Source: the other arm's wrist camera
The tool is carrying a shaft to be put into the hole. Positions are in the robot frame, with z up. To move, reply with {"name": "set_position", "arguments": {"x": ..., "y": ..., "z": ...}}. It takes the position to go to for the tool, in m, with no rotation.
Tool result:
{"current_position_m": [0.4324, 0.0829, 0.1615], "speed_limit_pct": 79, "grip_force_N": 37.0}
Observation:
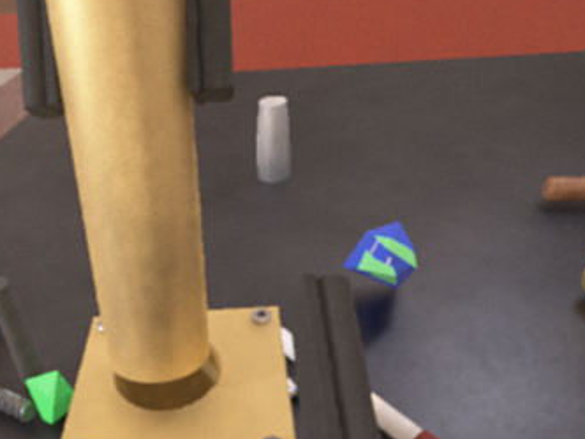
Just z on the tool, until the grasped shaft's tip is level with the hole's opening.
{"name": "set_position", "arguments": {"x": 0.4324, "y": 0.0829, "z": 0.1546}}
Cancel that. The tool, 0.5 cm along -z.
{"name": "set_position", "arguments": {"x": 0.4324, "y": 0.0829, "z": 0.1565}}
